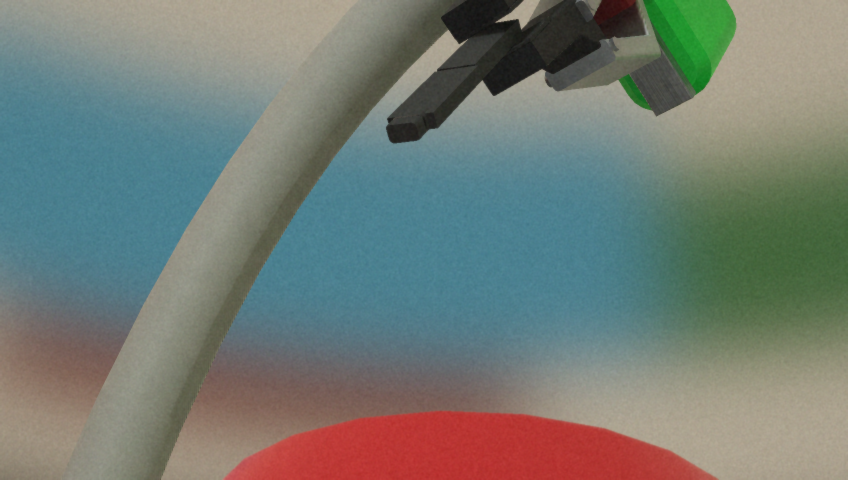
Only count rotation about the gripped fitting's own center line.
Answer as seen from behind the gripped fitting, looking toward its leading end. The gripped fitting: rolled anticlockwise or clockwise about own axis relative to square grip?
Anticlockwise
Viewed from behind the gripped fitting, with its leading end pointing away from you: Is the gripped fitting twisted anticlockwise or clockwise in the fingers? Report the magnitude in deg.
21° anticlockwise
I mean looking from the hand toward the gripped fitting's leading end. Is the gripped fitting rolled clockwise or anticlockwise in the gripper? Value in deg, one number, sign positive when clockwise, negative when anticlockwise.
-21
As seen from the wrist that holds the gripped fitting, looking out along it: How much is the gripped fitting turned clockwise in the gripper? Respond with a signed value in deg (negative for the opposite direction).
-21
